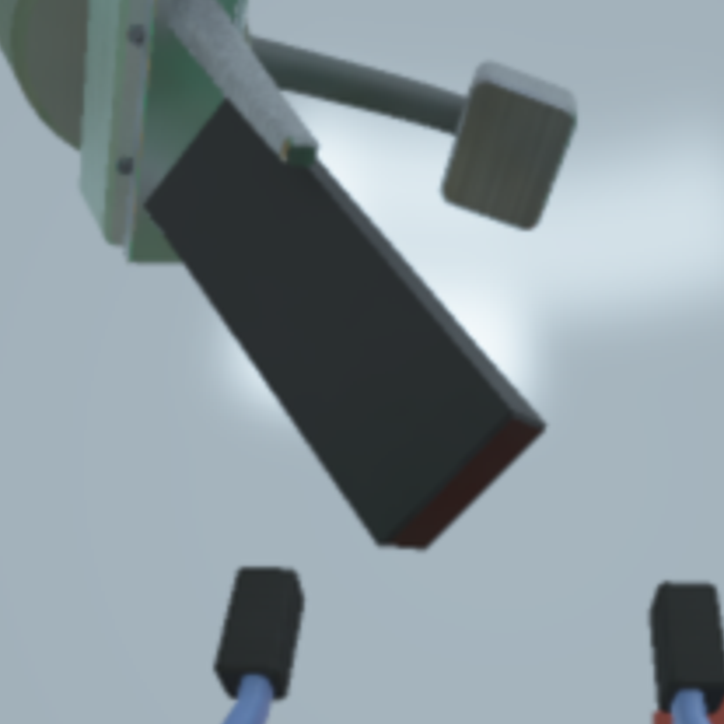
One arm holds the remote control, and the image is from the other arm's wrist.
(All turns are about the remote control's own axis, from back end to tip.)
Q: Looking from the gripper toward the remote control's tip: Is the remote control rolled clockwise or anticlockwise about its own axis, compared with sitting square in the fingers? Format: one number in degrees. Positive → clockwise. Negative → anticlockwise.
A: -28

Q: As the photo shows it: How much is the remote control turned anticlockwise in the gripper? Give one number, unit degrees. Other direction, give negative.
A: -28
